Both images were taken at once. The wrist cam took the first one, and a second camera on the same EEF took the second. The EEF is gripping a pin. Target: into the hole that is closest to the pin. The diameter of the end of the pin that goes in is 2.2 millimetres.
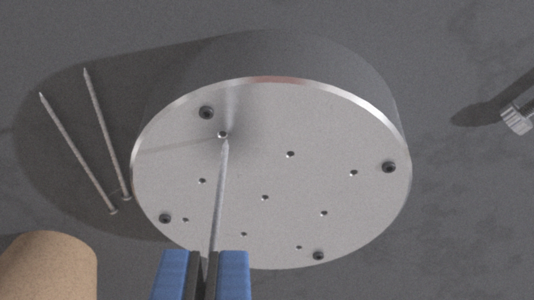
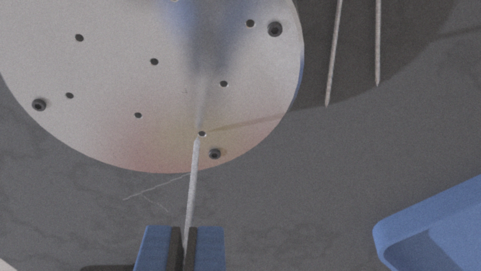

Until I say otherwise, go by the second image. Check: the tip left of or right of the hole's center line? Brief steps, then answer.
Tip at (197, 136), hole at (202, 134)
Gap along the axis ≈ 1.8 mm
Pushed straight in, it lands at (198, 133)
Its miss has a component of 4.0 px left
Scale that way ≈ 2.74 px/mm
Offset = 4.0 / 2.74 = 1.5 mm
Answer: left
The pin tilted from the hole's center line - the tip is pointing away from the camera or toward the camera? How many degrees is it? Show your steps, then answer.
Tip at (197, 136)
30 mm back along its center line: (191, 196)
If it were straight, that would be at (190, 200)
The difference has a component of 4.4 px toward the camera
At about 2.09 px/mm, that's 4.4 / 2.09 = 2.1 mm
Its rear end leans asin(2.1 / 30) = 4° that way, so its tip points away from the camera
Answer: away, 4 degrees
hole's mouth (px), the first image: (222, 134)
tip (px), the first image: (226, 139)
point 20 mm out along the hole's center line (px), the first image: (216, 180)
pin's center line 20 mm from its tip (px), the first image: (220, 188)
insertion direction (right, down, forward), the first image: [0.01, -0.69, 0.73]
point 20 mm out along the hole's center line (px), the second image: (197, 173)
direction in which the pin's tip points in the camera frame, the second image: [-0.02, -0.61, 0.79]
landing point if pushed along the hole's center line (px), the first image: (226, 135)
